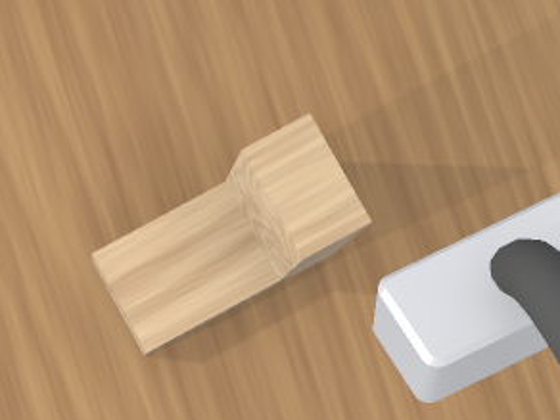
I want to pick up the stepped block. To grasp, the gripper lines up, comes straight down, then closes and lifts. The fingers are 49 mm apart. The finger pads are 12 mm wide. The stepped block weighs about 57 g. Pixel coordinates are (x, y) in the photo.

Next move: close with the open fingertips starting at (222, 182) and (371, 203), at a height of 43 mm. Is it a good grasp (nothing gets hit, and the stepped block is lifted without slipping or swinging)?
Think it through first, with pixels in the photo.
Way in: clear.
The fingers overlap it by 22 mm from their tips.
Width at the pads: 37 mm
Once gripped, the pads press on it about 10° from head-on.
Weight: about 57 g
Center of mass: (251, 229), 14 mm horizontally from the middle of where it's gripped
The pads can hold that.
Answer: Yes
